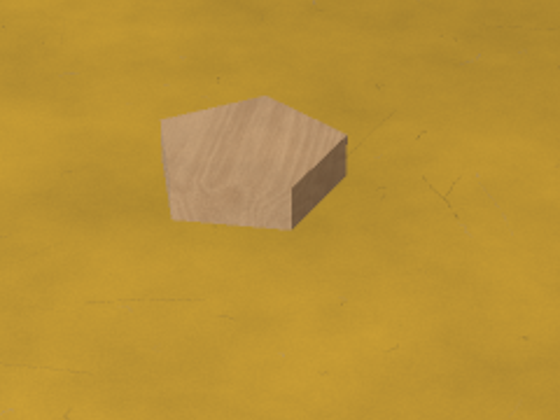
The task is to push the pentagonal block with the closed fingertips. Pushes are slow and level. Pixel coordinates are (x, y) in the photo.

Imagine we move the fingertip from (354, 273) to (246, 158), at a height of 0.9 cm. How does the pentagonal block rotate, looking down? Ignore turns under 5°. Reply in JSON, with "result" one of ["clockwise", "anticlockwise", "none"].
{"result": "none"}
